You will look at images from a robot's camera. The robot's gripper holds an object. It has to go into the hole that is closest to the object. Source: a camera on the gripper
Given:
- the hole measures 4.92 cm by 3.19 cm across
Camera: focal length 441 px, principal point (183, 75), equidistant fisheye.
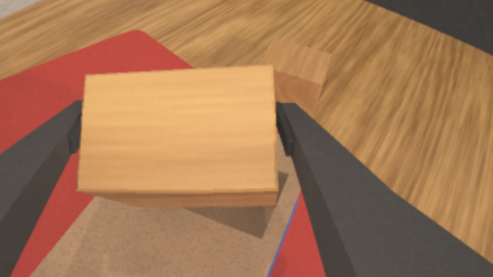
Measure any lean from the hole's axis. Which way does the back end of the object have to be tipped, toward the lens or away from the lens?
Away from the lens

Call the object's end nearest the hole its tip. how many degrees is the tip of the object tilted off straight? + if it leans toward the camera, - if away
-34°

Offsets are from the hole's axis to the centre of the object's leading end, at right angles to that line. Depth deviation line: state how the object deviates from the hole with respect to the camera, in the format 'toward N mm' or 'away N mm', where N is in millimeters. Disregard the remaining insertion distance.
toward 3.1 mm

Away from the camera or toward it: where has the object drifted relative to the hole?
Toward it

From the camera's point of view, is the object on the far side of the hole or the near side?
The near side

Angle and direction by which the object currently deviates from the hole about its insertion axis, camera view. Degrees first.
23° counterclockwise

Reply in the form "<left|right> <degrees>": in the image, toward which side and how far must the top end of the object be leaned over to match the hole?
right 9

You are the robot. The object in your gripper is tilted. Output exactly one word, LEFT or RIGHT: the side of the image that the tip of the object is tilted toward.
RIGHT

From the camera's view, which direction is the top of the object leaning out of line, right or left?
Left

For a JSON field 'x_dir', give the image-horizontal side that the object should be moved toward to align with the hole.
right
